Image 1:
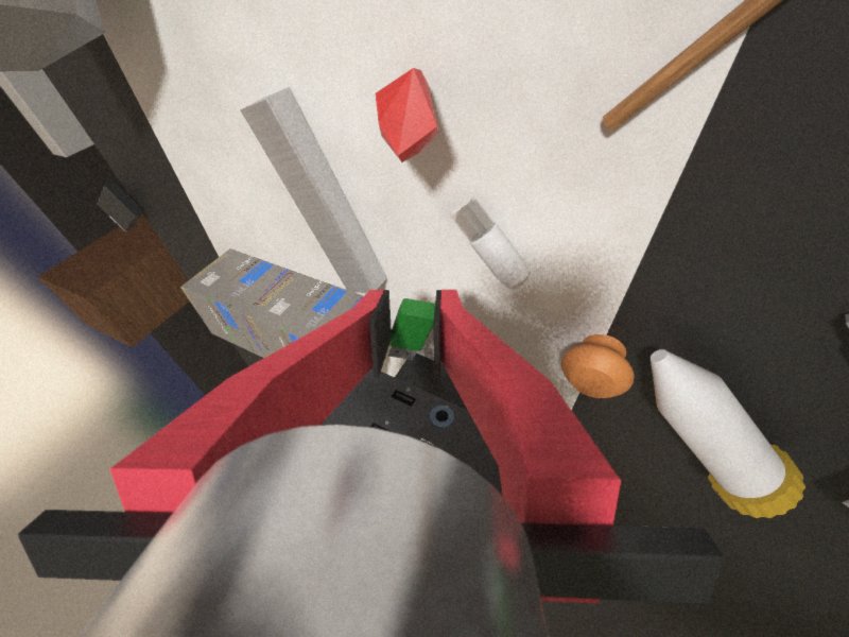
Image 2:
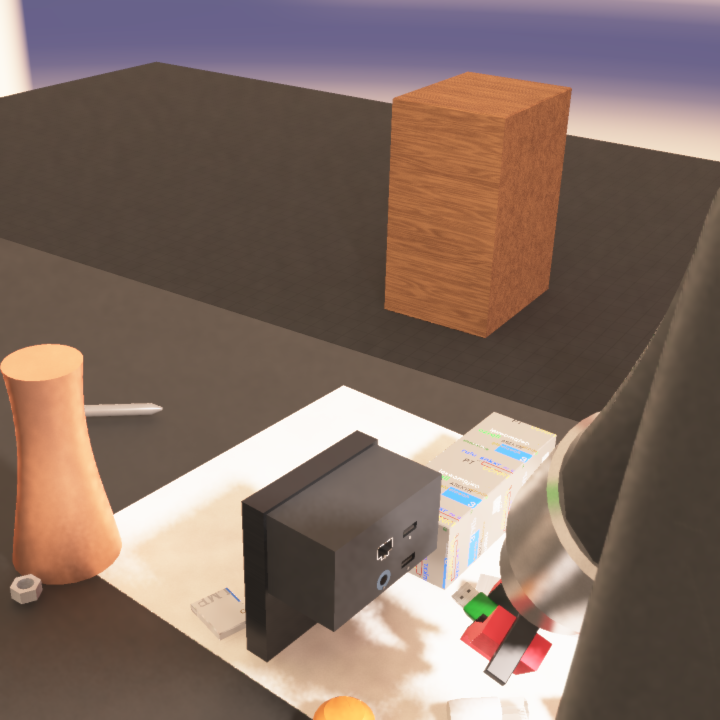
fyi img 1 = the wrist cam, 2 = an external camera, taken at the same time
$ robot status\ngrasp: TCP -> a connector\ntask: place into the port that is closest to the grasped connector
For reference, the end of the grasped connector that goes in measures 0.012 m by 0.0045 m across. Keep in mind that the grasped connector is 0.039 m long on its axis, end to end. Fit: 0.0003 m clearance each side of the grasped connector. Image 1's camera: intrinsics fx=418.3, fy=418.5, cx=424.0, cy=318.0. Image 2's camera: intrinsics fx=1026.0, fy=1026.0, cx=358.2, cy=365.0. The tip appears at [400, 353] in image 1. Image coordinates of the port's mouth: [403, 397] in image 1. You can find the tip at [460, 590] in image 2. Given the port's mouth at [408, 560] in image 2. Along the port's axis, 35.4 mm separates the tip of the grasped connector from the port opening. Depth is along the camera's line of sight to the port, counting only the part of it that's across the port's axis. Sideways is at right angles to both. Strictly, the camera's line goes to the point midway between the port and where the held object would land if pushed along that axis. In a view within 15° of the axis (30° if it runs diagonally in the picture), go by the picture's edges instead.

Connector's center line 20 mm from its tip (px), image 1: [409, 333]
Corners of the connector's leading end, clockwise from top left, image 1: [388, 347], [413, 351], [412, 360], [387, 356]
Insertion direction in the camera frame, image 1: [0.03, 0.66, 0.75]
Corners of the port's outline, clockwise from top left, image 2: [401, 562], [415, 551], [414, 558], [401, 569]
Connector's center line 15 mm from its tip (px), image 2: [477, 606]
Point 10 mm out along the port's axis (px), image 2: [422, 567]
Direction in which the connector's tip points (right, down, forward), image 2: [-0.54, -0.39, 0.75]
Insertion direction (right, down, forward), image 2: [-0.77, -0.31, 0.55]
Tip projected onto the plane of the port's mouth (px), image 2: [408, 563]
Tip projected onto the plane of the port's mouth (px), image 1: [405, 394]
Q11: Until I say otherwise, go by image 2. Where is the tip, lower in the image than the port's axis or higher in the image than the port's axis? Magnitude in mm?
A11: 1.7 mm lower
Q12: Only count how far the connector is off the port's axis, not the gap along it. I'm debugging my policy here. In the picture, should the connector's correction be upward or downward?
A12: Upward
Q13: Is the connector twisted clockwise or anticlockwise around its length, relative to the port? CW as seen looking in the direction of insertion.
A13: Anticlockwise
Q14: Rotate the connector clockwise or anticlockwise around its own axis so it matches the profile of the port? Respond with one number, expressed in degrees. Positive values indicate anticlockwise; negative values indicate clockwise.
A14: -26.3
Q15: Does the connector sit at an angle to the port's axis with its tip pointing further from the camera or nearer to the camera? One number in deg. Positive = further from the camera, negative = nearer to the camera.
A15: +14.1
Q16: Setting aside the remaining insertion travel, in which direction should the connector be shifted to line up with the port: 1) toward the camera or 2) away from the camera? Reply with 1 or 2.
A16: 1
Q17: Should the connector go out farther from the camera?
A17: No
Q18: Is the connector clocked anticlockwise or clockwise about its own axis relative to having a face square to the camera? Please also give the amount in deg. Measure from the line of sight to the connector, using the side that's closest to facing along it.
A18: 12.2° clockwise
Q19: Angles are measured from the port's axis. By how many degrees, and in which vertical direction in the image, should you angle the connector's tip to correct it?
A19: 11.7° down
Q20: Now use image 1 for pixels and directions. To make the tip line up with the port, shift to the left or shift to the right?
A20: Left
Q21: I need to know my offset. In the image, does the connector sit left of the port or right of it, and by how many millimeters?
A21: Right of it, 1.4 mm
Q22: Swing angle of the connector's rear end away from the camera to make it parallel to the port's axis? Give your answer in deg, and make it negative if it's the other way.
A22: +12.1
